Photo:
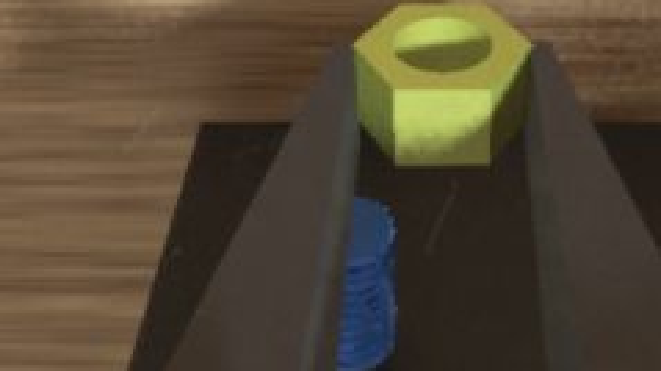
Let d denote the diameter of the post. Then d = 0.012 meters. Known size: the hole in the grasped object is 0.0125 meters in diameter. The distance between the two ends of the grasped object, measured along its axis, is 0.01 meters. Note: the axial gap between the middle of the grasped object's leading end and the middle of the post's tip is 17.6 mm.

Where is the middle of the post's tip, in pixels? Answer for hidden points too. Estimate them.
(349, 227)
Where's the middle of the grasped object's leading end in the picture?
(442, 116)
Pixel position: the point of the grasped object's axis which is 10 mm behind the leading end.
(442, 45)
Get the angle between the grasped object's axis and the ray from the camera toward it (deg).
55°
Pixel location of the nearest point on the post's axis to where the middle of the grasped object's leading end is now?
(345, 117)
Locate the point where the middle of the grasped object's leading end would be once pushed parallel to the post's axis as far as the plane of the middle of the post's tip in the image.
(442, 226)
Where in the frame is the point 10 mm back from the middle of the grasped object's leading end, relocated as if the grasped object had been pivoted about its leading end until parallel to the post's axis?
(442, 50)
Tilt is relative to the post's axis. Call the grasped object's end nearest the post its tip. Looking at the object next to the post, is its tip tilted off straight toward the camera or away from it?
Its tip is tilted off toward the camera.
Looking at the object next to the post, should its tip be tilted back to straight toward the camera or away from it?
Its tip should be tilted back away from the camera.
